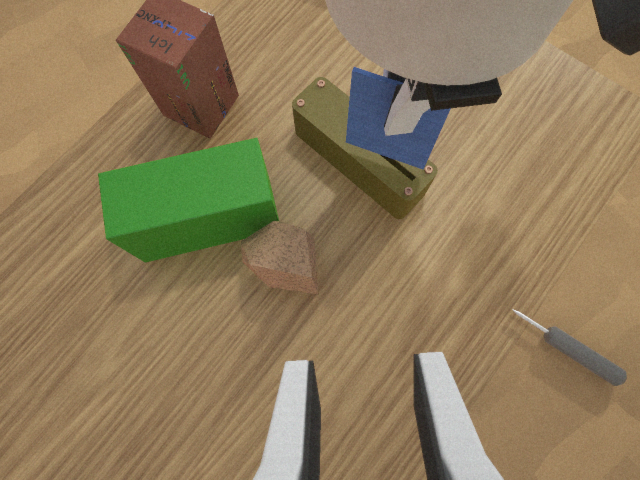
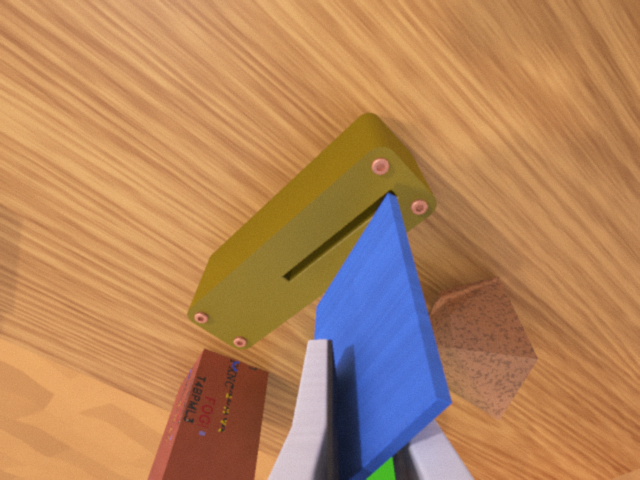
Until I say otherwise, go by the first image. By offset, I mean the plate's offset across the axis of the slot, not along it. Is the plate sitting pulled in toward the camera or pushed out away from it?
Pulled in toward the camera, 4.7 mm.
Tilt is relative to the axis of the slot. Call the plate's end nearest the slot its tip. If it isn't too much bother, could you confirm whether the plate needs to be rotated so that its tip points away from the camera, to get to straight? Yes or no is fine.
Yes
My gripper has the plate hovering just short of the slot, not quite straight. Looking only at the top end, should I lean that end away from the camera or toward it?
Toward the camera.
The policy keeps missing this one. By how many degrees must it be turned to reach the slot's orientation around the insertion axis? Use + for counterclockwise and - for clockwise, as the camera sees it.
-21°
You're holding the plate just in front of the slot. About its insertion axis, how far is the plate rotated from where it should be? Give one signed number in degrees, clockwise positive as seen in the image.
-21°
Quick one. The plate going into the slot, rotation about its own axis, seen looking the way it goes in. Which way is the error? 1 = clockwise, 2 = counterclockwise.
2
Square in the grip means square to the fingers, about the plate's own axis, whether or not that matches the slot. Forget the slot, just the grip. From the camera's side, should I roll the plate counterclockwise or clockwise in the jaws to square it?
counterclockwise
